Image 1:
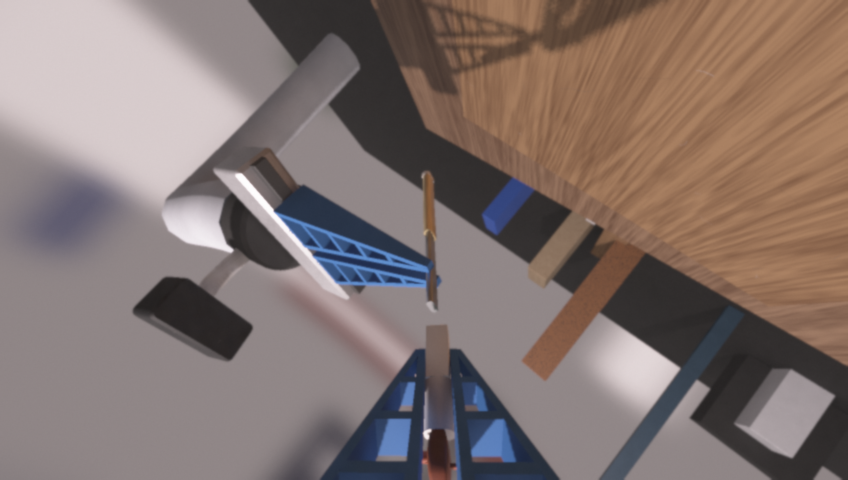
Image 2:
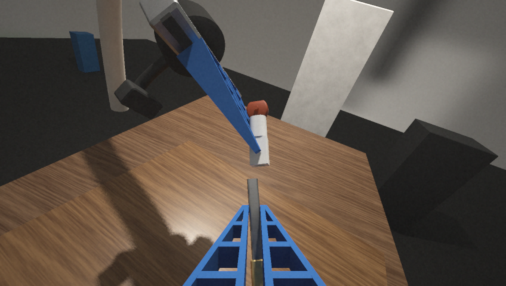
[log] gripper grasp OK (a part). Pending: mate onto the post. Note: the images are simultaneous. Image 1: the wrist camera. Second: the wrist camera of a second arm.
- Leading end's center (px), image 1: (438, 333)
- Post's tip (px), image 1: (432, 307)
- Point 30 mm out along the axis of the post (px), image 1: (434, 364)
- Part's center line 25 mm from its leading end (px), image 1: (438, 386)
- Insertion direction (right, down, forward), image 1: [-0.01, -0.64, 0.77]
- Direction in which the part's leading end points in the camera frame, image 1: [0.02, -0.68, 0.73]
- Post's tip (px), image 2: (252, 179)
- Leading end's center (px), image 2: (259, 165)
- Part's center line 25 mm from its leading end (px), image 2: (258, 137)
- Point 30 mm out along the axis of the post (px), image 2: (249, 144)
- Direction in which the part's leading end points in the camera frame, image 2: [0.03, 0.95, -0.31]
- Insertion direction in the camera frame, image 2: [0.08, 0.93, -0.36]
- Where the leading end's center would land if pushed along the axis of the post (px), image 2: (260, 178)
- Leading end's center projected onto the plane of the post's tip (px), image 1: (437, 315)

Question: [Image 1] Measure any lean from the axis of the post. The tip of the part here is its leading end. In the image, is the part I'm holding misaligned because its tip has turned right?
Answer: Yes

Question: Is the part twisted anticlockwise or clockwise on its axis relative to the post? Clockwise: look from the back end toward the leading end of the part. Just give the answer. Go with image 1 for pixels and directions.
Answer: Clockwise

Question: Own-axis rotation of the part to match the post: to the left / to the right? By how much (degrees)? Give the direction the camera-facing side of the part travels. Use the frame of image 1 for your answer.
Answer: 19 deg left

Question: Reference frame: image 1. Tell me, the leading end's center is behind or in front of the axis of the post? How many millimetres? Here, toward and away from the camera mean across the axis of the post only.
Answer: 6.6 mm behind

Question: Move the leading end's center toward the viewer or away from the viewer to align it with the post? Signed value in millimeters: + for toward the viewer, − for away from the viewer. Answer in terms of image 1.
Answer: 6.6

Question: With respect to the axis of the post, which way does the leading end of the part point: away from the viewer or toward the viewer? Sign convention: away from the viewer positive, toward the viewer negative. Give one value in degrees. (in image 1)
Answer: -3

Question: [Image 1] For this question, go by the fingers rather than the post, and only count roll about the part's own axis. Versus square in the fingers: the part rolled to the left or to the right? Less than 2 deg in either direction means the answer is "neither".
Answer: Left

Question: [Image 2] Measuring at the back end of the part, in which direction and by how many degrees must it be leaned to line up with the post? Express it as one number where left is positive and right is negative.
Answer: +3°

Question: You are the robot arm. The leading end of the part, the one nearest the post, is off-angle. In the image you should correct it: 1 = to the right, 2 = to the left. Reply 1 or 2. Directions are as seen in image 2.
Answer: 1

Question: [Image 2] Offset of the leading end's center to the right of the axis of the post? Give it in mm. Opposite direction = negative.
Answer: 7.0

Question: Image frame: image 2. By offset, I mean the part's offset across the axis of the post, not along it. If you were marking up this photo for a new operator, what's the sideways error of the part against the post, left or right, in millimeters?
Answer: Right, 7.0 mm
